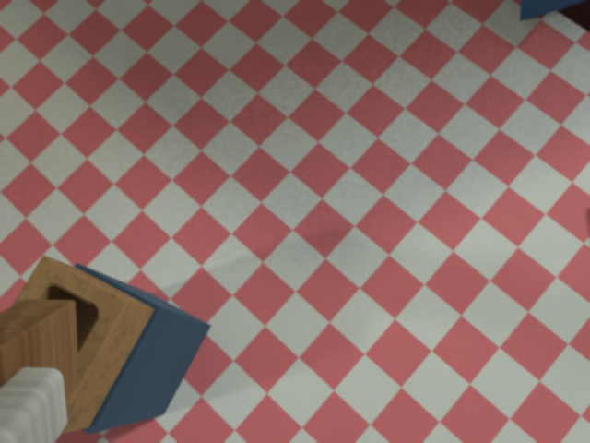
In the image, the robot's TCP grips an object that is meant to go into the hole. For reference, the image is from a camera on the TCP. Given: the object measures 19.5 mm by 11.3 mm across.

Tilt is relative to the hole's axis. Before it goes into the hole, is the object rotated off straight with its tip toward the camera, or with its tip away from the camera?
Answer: It's rotated with its tip away from the camera.

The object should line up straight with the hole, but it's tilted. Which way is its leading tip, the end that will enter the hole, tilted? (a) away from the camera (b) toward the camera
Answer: a

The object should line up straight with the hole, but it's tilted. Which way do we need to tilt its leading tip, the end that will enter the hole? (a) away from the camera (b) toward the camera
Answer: b

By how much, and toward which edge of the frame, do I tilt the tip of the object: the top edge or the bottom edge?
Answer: 23° toward the bottom edge

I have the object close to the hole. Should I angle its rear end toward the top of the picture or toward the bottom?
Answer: Top

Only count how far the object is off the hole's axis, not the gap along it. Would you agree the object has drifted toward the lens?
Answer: Yes

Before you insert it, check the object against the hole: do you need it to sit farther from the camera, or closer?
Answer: Farther

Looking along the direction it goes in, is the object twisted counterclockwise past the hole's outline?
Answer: Yes.

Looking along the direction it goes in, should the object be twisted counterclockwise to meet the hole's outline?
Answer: No.

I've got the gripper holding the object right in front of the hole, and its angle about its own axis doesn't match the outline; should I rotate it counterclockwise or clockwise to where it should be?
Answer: Rotate it 25° clockwise.
